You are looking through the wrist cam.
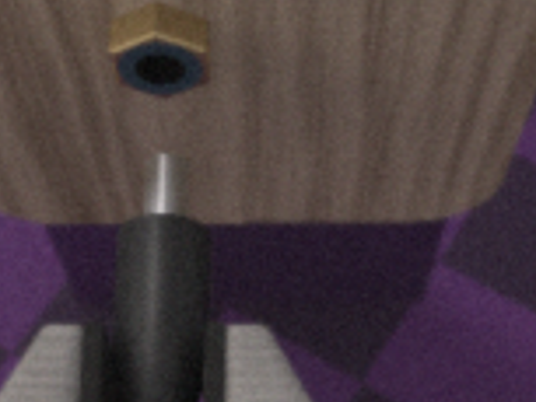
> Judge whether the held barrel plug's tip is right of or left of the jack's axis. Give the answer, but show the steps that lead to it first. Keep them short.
Leading end at (167, 160), jack at (160, 69)
Gap along the axis ≈ 7.7 mm
Pushed straight in, it lands at (169, 108)
Its miss has a component of 10.9 px right
Scale that way ≈ 8.01 px/mm
Offset = 10.9 / 8.01 = 1.4 mm
Final answer: Right
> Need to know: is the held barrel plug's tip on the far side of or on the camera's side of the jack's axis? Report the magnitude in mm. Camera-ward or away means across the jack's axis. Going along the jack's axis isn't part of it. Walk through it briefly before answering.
Leading end at (167, 160), jack at (160, 69)
Gap along the axis ≈ 7.7 mm
Pushed straight in, it lands at (169, 108)
Its miss has a component of 38.3 px away from the camera
Scale that way ≈ 4.74 px/mm
Offset = 38.3 / 4.74 = 8.1 mm
Final answer: Far side, 8.1 mm
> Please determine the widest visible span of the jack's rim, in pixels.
52 px
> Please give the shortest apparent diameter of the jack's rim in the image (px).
31 px
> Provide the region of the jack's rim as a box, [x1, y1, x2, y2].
[134, 53, 186, 84]
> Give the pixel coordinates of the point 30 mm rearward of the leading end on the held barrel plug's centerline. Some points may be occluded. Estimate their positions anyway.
(159, 381)
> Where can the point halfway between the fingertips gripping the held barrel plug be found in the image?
(160, 344)
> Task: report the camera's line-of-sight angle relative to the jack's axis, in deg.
54°
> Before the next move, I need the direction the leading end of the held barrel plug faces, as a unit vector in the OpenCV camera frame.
[0.00, -0.92, 0.39]
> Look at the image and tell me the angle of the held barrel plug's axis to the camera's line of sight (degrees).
57°
